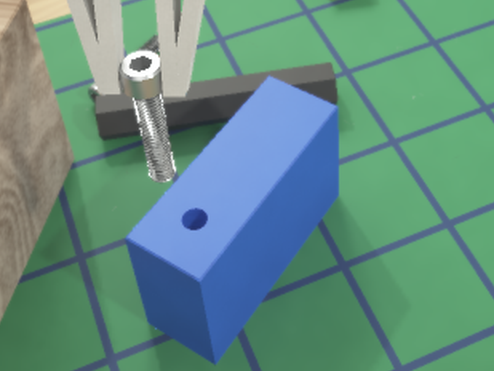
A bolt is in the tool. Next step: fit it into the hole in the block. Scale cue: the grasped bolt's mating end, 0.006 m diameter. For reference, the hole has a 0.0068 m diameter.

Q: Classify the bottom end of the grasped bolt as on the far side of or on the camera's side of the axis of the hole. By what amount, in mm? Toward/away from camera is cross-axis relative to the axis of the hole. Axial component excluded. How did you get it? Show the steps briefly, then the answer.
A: Tip at (162, 173), hole at (194, 219)
Gap along the axis ≈ 26.8 mm
Pushed straight in, it lands at (176, 239)
Its miss has a component of 16.3 px towards the camera
Scale that way ≈ 3.28 px/mm
Offset = 16.3 / 3.28 = 5.0 mm
Final answer: Camera's side, 5.0 mm
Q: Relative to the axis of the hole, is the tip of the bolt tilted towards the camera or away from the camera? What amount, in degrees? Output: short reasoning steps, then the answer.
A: If it were straight, the bolt would be seen about 39° from end-on
It's seen about 43° from end-on
Its tail end leans 43 - 39 = 4° away from the camera, so its tip points towards the camera
Final answer: Towards, 4°
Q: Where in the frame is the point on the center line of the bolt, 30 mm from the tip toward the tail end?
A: (143, 77)
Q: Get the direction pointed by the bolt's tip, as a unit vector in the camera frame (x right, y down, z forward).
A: [0.06, 0.79, 0.61]
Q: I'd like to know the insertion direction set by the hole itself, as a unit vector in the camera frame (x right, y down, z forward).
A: [0.04, 0.74, 0.67]
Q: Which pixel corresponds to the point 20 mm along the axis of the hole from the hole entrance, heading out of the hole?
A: (185, 170)
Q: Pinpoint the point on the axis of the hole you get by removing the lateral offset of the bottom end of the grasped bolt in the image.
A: (182, 152)
